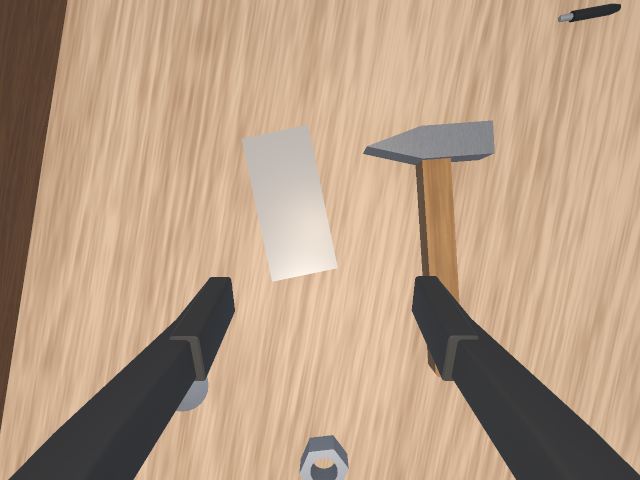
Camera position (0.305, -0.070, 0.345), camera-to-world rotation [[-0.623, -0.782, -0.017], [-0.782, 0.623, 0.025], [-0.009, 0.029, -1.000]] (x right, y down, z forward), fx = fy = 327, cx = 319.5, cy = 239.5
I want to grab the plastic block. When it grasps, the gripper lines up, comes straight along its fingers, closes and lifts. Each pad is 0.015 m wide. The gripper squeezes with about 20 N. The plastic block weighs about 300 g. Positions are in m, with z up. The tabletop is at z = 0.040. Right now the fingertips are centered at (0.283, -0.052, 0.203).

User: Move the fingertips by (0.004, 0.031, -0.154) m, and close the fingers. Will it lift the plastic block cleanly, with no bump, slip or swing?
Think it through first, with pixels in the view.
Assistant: Open fingertips: (251, 279) and (336, 278)
Their height above the table: 0.009 m
Way in: clear.
The fingers overlap it by 0.002 m from their tips.
They meet a corner or a slope.
That's too steep for friction to hold.
Answer: No

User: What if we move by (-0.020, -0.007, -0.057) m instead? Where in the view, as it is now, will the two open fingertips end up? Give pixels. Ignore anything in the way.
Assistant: (288, 295) and (416, 295)

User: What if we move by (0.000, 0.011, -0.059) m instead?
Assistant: (245, 287) and (372, 287)

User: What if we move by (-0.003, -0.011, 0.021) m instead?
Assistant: (247, 293) and (458, 293)

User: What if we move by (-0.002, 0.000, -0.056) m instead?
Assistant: (260, 279) and (389, 279)

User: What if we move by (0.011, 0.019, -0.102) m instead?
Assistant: (241, 272) and (346, 272)

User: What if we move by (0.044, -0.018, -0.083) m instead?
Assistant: (246, 204) and (360, 204)
